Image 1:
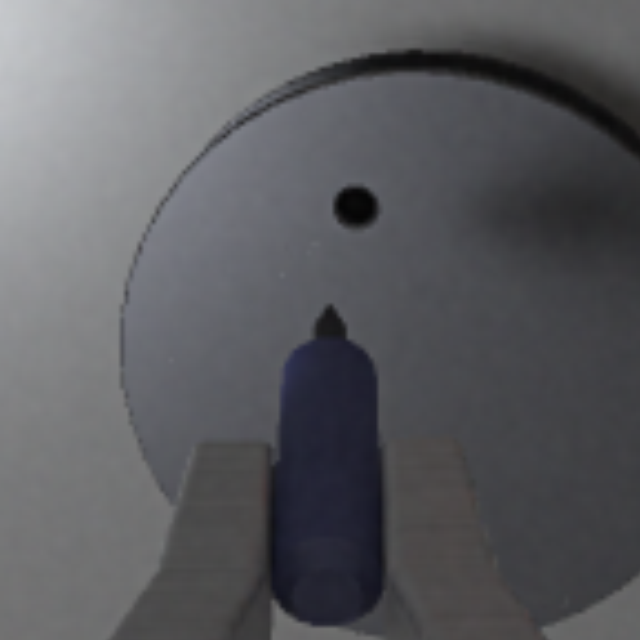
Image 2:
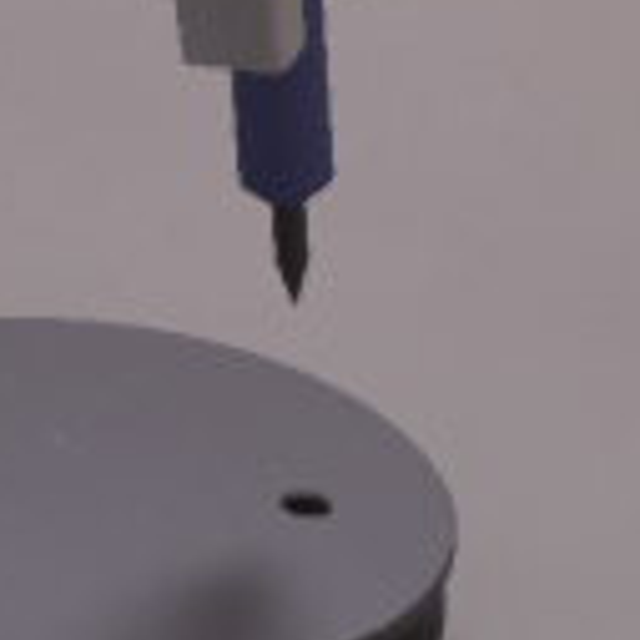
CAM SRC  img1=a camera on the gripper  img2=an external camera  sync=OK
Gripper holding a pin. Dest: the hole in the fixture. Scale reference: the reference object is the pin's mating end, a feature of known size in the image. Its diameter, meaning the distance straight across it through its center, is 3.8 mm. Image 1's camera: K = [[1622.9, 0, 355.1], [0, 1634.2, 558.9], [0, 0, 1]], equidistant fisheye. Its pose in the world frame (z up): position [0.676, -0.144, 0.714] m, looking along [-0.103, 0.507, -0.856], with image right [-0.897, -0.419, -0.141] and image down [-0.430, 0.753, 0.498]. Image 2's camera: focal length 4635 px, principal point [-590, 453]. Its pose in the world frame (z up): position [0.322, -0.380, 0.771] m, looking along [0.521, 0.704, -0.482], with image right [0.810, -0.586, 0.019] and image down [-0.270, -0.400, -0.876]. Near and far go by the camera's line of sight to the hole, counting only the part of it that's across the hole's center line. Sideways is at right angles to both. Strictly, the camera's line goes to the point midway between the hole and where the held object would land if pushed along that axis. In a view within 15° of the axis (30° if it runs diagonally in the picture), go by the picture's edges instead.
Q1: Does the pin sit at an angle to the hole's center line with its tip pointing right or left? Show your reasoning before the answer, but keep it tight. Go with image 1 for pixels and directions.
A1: Tip at [329, 306]
50 mm back along its center line: [327, 571]
If it were straight, that would be at [243, 510]
The difference has a component of 102.5 px right
At about 11.15 px/mm, that's 102.5 / 11.15 = 9.2 mm
Its back end leans asin(9.2 / 50) = 11° that way, so its tip points left
So: left
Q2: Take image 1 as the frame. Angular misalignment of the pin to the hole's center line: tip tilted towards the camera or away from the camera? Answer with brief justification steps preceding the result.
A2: Tip at [329, 306]
50 mm back along its center line: [327, 571]
If it were straight, that would be at [243, 510]
The difference has a component of 27.1 px away from the camera
At about 9.59 px/mm, that's 27.1 / 9.59 = 2.8 mm
Its back end leans asin(2.8 / 50) = 3° that way, so its tip points towards the camera
So: towards
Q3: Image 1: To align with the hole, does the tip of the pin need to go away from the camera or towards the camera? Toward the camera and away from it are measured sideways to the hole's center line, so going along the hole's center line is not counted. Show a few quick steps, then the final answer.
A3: Image 1: tip at [329, 306], hole at [356, 208]
Image 2: tip at [295, 302], hole at [306, 504]
Let g be the gap along the axis, d the offset away from image 1's camera, and s the offset to the right in image 1
s ≈ 2.0 mm
In image 1 it looks 11.5 mm out along the axis: 0.33 g + 0.94 d - 0.01 s = 11.5
In image 2 it looks 21.9 mm out along the axis: 0.88 g + 0.3 d - 0.37 s = 21.9
Solving: g = 24.5 mm, d = 3.7 mm
So: towards
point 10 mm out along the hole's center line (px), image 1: [344, 232]
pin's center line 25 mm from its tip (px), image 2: [281, 106]
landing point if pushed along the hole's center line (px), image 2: [270, 496]
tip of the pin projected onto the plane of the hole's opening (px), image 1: [359, 237]
